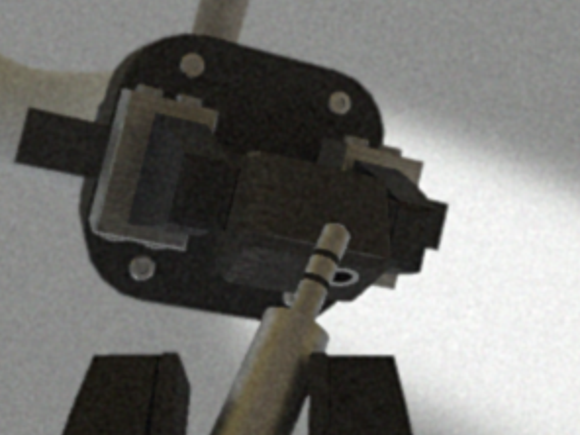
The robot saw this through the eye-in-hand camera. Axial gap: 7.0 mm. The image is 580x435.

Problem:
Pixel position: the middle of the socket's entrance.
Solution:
(339, 276)
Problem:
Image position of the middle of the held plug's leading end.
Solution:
(338, 228)
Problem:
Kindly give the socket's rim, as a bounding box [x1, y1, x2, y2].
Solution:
[326, 271, 352, 282]
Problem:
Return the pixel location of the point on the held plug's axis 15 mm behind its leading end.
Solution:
(293, 334)
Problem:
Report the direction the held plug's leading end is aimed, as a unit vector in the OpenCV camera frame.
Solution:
[0.36, -0.72, 0.60]
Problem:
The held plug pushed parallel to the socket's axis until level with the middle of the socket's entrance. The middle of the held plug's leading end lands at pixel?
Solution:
(337, 181)
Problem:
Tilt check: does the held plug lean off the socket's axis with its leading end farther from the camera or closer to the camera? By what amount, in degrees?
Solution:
2 degrees farther
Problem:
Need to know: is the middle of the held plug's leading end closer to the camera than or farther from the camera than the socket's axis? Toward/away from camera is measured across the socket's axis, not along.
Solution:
Closer
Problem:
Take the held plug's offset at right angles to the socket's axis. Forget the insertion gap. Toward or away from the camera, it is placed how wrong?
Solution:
Too much toward the camera
